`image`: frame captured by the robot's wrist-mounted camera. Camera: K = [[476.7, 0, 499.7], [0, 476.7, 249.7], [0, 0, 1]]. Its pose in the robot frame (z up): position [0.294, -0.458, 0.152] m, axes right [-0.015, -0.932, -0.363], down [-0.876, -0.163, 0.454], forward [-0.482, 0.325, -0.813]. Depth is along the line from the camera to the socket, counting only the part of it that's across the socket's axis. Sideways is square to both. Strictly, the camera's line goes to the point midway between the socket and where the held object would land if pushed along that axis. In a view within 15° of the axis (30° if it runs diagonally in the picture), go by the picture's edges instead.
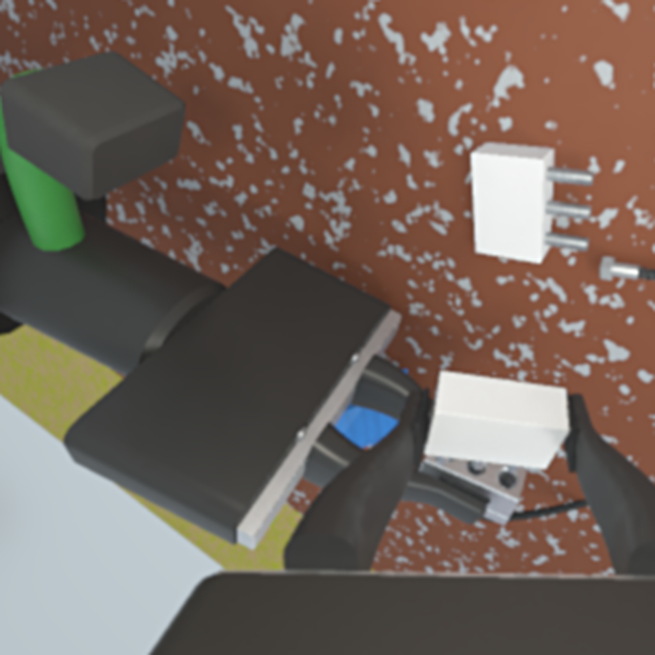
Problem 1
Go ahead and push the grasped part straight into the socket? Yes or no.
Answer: No. Turn the grasped part 16.7 degrees clockwise, as seen from its back end. Move the grasped part 6 mm away from the viewer. Then guide it straight in.

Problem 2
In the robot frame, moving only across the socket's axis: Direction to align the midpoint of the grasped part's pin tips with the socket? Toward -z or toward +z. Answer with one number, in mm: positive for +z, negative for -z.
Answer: -5

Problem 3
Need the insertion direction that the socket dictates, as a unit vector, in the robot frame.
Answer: [-0.95, 0.29, -0.11]

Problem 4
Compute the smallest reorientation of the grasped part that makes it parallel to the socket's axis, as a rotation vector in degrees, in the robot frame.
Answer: [0, 0, 0]

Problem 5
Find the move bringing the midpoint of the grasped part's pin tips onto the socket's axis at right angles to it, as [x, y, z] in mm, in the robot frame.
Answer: [0.7, 0.3, -5.5]

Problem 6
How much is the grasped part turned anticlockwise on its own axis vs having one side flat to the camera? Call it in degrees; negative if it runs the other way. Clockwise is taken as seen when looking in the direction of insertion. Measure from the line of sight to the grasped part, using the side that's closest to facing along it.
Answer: 19.0

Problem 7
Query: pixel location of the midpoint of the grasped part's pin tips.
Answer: [478, 462]

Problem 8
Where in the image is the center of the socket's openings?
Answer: [476, 464]

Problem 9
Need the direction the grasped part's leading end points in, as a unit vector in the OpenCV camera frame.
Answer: [-0.21, 0.73, 0.65]

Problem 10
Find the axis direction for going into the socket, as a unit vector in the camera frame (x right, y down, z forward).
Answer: [-0.21, 0.73, 0.65]

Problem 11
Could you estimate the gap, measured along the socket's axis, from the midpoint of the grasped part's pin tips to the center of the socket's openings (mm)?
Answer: 13

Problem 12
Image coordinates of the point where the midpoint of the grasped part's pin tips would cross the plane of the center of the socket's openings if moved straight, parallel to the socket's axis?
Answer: [471, 479]

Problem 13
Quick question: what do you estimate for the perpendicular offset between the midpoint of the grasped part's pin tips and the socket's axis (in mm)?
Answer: 6
